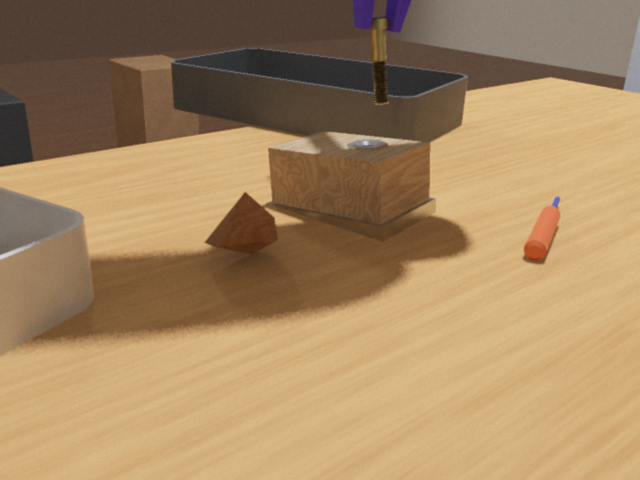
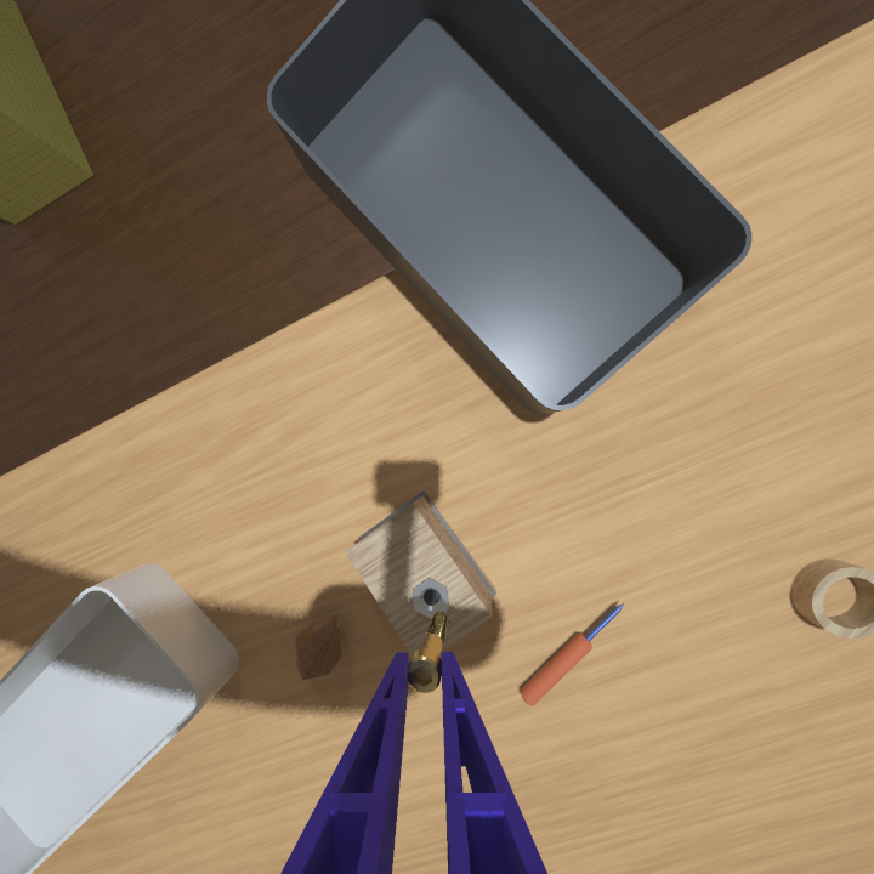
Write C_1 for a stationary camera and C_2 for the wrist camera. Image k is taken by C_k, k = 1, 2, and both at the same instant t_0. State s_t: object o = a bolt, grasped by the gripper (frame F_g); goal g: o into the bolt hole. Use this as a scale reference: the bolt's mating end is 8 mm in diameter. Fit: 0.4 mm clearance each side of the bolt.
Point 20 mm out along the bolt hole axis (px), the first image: (366, 106)
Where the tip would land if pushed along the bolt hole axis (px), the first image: (381, 141)
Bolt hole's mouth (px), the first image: (367, 143)

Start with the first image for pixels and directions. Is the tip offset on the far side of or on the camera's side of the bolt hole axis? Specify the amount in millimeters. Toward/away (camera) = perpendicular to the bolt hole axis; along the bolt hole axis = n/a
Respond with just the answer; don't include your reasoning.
3.1 mm to the far side

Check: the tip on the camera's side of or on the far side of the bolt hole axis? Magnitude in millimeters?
3.1 mm to the far side
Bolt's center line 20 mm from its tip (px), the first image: (379, 65)

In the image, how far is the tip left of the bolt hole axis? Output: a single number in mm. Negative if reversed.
-7.8

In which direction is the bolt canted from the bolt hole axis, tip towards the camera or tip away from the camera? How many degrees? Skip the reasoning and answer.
1° towards
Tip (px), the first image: (381, 103)
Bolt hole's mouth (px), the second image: (430, 598)
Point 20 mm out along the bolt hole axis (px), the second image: (424, 616)
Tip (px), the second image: (441, 618)
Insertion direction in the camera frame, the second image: [0.16, 0.04, 0.99]
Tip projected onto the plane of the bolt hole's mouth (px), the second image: (445, 599)
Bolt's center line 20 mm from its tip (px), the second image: (434, 640)
